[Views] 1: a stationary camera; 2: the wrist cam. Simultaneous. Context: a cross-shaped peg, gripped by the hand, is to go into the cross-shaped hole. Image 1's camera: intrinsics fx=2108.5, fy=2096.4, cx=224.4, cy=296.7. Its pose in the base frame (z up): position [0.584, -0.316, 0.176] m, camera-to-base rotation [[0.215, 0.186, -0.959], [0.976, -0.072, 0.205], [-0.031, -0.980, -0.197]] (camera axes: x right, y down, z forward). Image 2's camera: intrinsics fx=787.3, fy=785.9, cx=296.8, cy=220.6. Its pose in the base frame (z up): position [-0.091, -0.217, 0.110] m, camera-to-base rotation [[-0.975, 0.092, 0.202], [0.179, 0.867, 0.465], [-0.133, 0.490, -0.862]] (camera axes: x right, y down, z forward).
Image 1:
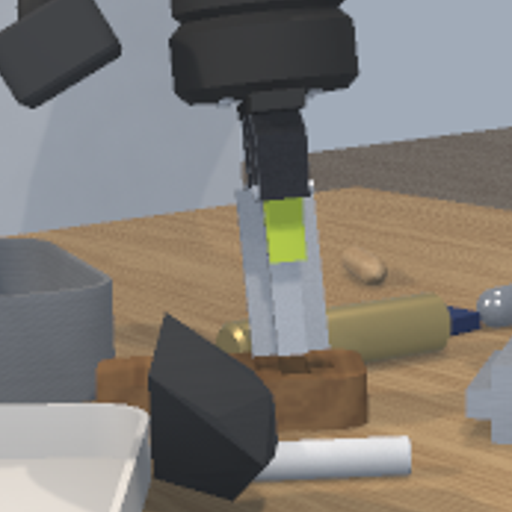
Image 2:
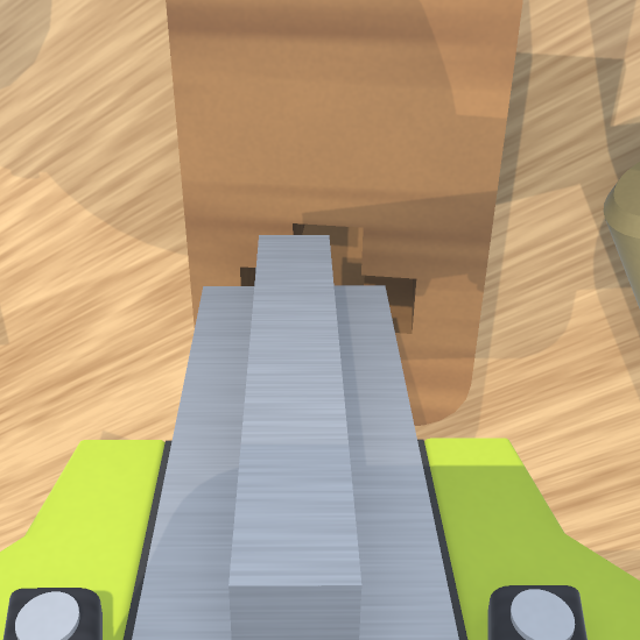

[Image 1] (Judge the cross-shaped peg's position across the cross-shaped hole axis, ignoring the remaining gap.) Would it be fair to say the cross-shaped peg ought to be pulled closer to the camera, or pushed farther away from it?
pushed
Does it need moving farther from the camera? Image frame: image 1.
Yes.
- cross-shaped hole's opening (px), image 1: [293, 365]
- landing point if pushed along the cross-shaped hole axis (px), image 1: [291, 368]
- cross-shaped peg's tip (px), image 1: [290, 351]
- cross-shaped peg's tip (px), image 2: [294, 314]
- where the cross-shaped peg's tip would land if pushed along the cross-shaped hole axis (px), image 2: [299, 292]
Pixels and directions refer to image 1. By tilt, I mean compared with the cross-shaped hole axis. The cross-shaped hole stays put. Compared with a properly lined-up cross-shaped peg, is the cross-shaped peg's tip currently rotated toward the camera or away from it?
The tip is rotated 8° toward the camera.
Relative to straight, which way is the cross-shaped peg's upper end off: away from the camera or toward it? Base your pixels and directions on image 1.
Its upper end is off away from the camera.
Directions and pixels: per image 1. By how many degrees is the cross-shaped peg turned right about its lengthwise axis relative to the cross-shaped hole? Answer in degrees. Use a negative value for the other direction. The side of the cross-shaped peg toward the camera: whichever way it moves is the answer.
0
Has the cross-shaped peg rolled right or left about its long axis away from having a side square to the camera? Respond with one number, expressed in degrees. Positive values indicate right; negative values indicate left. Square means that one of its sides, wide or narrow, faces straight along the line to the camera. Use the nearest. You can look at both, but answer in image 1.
3
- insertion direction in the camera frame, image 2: [0.13, -0.49, 0.86]
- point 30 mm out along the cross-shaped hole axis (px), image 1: [291, 276]
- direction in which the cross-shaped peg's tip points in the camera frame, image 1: [0.10, 0.99, 0.06]
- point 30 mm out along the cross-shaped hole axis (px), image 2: [299, 454]
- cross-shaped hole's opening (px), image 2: [326, 300]
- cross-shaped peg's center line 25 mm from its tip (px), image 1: [282, 275]
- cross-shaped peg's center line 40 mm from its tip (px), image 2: [295, 546]
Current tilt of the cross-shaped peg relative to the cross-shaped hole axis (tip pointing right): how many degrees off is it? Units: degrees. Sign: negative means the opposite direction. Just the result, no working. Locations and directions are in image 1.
4
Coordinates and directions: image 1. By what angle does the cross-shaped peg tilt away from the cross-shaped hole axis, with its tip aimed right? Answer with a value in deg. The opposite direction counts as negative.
4
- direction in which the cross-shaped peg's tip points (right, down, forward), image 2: [-0.01, -0.43, 0.90]
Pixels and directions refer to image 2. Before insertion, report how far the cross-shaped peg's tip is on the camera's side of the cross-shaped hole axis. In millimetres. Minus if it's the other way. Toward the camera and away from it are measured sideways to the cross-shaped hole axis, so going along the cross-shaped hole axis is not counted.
0.5
